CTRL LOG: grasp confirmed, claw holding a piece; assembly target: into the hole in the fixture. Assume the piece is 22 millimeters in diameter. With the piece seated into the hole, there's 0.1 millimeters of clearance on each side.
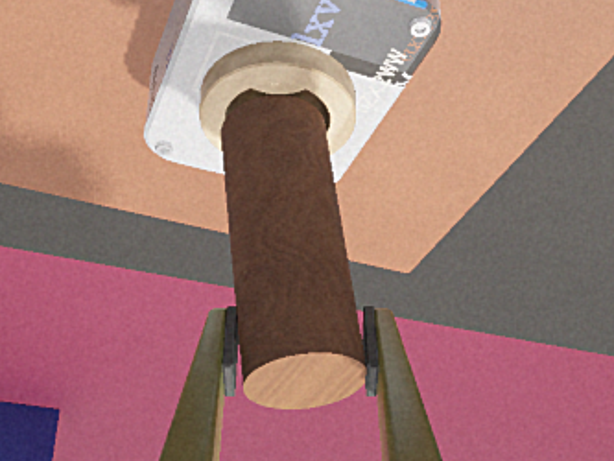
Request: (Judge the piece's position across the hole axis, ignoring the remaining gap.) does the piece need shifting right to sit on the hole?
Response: yes
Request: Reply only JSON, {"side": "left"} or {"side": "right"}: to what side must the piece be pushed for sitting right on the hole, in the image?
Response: {"side": "right"}
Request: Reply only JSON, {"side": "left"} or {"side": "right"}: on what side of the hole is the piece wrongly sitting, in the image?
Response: {"side": "left"}
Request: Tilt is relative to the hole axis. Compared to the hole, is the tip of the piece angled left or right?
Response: Left.
